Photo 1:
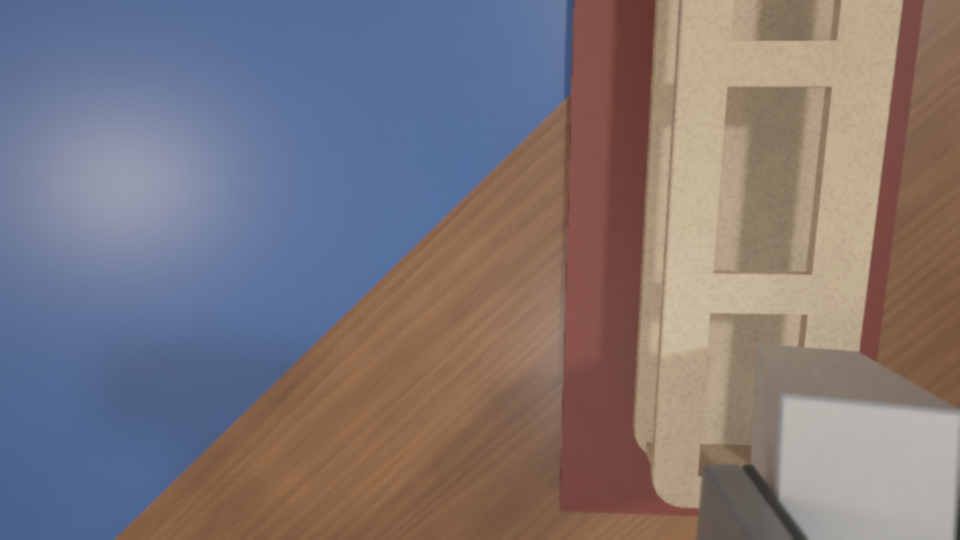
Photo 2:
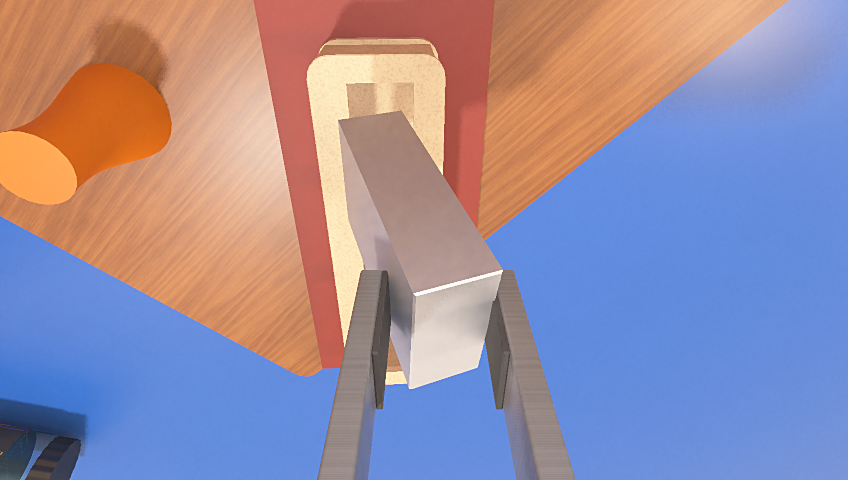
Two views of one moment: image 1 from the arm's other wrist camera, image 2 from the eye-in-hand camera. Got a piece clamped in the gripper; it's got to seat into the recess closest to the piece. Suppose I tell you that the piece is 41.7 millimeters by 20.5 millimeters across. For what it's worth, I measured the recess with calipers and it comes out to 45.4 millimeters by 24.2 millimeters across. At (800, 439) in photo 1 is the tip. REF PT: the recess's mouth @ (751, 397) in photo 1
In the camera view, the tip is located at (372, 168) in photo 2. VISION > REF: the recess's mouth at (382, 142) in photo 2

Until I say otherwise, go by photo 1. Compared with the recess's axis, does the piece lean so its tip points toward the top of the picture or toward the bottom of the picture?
Down

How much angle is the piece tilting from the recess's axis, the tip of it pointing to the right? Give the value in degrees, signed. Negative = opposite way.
17
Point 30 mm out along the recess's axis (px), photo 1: (797, 452)
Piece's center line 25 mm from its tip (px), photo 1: (814, 468)
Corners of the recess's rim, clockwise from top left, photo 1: (710, 312), (807, 314), (790, 479), (697, 476)
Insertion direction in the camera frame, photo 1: [0.06, -0.21, 0.98]
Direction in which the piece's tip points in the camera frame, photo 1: [0.35, 0.01, 0.94]
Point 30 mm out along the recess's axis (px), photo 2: (381, 176)
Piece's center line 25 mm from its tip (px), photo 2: (394, 215)
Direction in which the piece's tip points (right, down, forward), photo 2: [-0.35, -0.68, 0.65]
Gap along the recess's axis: 23.6 mm
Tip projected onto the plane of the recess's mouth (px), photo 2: (374, 142)
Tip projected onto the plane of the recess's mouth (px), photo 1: (763, 398)
